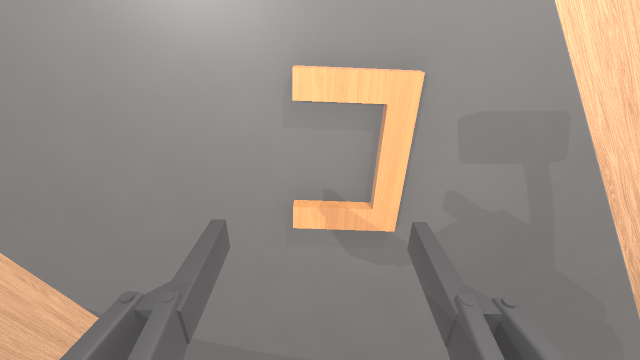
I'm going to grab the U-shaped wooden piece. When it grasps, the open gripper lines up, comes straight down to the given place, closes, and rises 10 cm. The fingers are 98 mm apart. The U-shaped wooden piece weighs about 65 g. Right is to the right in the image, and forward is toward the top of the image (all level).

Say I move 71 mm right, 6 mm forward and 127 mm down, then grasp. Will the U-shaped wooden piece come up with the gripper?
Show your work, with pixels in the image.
Open fingertips: (343, 142) and (451, 144)
Their height above the table: 5 mm
Way in: clear.
The fingers overlap it by 9 mm from their tips.
Width at the pads: 26 mm
Once gripped, the pads press on it head-on.
Weight: about 65 g
Center of mass: (363, 158), 31 mm horizontally from the middle of where it's gripped
The pads can hold that.
Answer: Yes.
